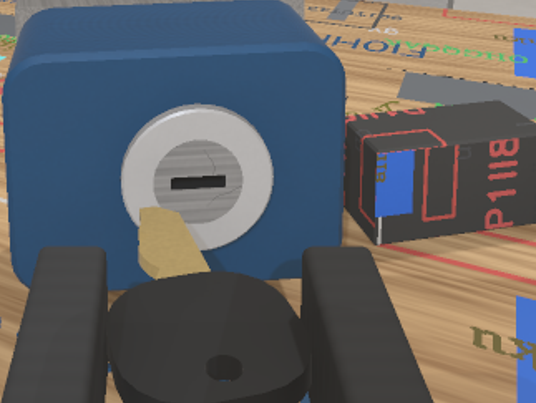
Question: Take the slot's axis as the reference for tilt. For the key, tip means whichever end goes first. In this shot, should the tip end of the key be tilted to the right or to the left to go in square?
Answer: It should be tilted to the right.
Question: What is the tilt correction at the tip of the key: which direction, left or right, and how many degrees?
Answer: Right, 9°
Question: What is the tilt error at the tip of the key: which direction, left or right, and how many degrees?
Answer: Left, 9°
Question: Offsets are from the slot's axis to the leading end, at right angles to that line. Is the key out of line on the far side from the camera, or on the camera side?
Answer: On the far side from the camera, 1 mm.
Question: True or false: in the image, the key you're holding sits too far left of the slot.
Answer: True
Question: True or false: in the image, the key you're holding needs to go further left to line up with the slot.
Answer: False
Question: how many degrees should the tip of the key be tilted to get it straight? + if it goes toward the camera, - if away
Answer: +4°
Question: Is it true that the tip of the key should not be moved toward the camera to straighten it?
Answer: No
